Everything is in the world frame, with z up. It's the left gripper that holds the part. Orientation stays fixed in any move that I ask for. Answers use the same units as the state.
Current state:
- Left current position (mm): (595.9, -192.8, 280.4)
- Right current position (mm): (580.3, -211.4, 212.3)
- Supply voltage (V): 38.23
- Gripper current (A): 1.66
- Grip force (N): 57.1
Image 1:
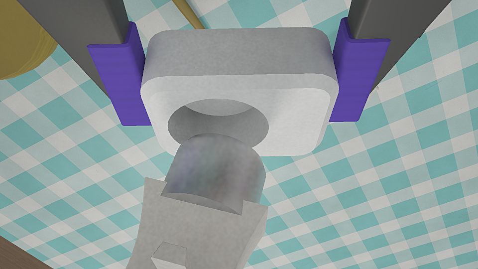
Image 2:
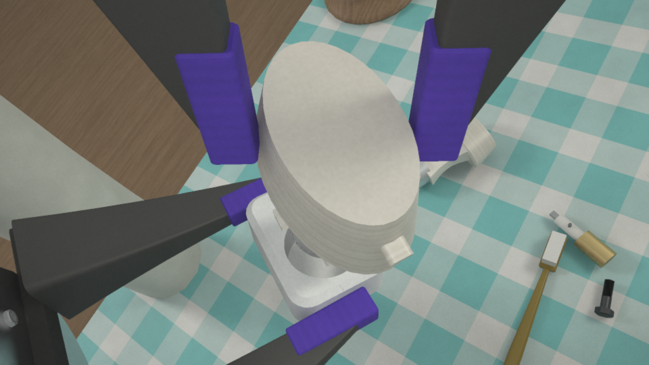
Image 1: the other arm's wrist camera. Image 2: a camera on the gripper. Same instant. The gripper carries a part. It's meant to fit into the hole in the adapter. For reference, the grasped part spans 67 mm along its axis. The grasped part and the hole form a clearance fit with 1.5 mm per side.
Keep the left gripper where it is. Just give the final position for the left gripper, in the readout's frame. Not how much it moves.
(595.9, -192.8, 280.4)
